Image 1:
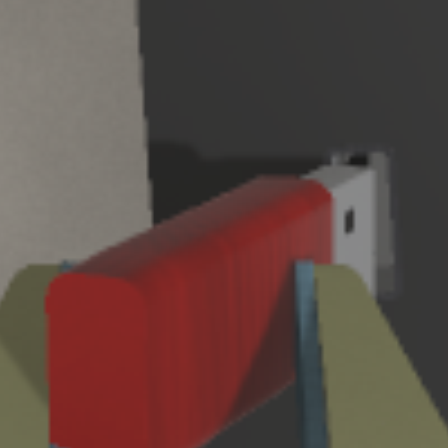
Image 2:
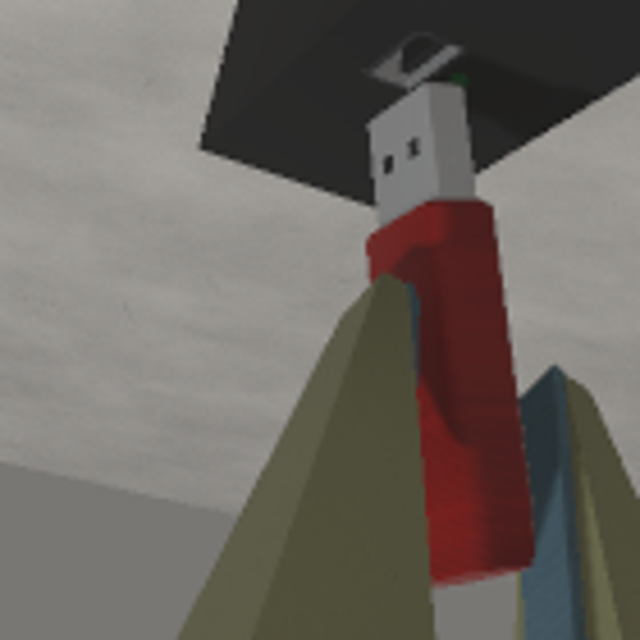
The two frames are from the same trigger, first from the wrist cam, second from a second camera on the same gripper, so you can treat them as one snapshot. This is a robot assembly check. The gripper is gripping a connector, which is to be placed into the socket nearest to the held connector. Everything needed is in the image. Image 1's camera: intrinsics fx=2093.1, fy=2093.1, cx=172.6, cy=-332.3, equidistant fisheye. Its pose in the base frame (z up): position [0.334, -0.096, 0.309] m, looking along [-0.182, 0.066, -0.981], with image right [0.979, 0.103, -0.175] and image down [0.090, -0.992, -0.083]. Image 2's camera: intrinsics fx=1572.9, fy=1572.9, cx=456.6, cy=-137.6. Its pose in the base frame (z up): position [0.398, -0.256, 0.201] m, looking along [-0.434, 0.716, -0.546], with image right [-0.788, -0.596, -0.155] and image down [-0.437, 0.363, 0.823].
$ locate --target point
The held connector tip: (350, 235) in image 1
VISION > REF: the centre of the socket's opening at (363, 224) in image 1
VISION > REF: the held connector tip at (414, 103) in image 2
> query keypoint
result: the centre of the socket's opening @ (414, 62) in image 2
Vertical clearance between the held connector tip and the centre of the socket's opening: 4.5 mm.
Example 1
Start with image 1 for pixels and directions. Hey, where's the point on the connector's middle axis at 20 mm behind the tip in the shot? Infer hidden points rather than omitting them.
(250, 293)
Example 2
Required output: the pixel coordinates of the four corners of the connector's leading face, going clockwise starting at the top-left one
(324, 164), (374, 167), (375, 305), (325, 301)
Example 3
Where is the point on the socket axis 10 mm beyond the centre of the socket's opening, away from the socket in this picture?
(352, 245)
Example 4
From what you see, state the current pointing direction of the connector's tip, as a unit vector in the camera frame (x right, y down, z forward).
[0.45, 0.02, 0.89]
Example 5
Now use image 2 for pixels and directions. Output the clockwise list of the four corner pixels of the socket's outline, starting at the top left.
(369, 74), (419, 33), (462, 49), (410, 89)
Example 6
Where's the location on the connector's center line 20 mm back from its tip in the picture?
(436, 302)
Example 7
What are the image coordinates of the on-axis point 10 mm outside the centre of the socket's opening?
(397, 152)
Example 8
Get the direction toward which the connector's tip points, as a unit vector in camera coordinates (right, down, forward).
[-0.12, -0.88, 0.46]
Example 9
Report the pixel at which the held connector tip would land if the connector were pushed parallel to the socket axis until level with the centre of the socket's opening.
(421, 64)
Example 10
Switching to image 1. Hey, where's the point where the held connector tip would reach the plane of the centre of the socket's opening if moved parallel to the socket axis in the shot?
(354, 225)
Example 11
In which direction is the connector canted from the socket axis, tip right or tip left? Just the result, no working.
right
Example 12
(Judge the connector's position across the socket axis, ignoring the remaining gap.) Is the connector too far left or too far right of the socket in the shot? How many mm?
Left, 1 mm
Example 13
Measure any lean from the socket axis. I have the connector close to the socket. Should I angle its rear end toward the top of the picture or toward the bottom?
Top
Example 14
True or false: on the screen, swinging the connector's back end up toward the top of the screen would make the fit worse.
False
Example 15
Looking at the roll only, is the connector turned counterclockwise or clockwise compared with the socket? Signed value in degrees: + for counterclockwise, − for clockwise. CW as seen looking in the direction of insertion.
-4
